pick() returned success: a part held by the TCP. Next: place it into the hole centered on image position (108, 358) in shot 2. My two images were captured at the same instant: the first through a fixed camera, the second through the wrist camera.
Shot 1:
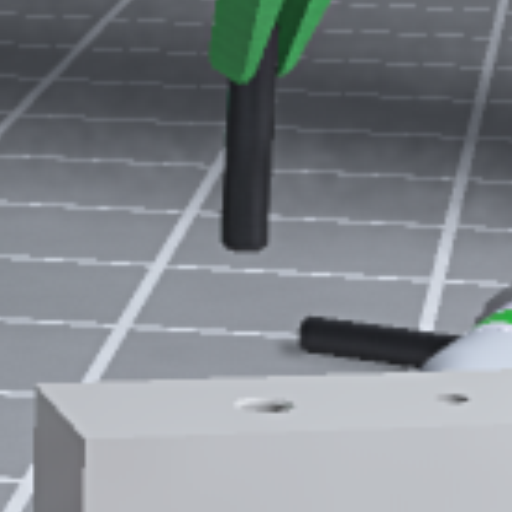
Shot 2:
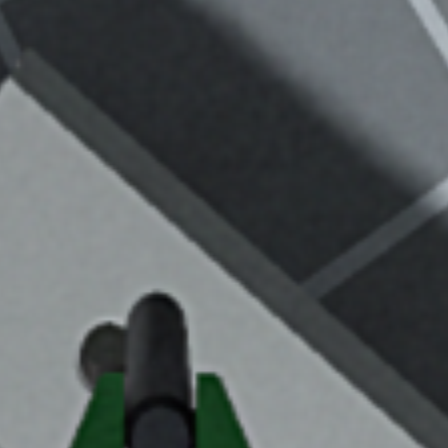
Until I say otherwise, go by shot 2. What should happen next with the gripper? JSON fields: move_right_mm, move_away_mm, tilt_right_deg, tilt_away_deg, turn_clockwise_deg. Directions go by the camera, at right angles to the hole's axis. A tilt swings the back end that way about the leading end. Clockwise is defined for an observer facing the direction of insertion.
{"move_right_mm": -5.2, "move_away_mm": 8.8, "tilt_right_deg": -1, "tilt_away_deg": 0, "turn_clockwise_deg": 0}
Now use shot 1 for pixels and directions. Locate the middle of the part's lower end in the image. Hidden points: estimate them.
(243, 249)
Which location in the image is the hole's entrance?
(264, 404)
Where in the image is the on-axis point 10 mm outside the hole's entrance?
(267, 331)
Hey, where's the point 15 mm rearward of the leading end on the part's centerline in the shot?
(249, 137)
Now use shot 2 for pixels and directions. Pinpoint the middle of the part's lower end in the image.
(156, 325)
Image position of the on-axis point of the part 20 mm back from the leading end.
(159, 395)
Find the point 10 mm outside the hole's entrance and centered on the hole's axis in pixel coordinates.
(105, 389)
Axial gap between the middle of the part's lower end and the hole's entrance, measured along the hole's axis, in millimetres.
19.1 mm
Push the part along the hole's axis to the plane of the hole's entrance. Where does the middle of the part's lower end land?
(156, 273)
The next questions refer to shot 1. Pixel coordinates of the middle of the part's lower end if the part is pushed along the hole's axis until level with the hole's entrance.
(238, 386)
